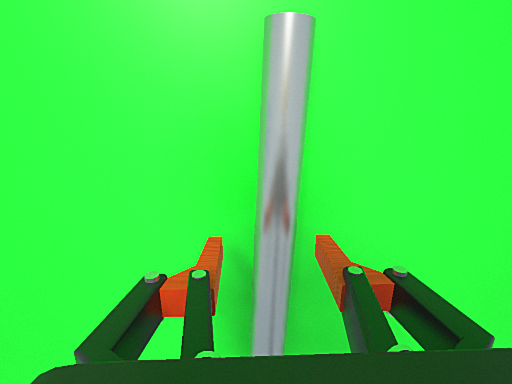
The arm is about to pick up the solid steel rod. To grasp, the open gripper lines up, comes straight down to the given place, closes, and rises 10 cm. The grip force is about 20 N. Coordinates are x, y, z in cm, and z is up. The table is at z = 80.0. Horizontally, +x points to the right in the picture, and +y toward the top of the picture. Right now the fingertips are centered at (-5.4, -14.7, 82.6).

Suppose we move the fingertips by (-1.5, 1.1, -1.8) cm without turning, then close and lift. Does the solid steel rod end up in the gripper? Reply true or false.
false
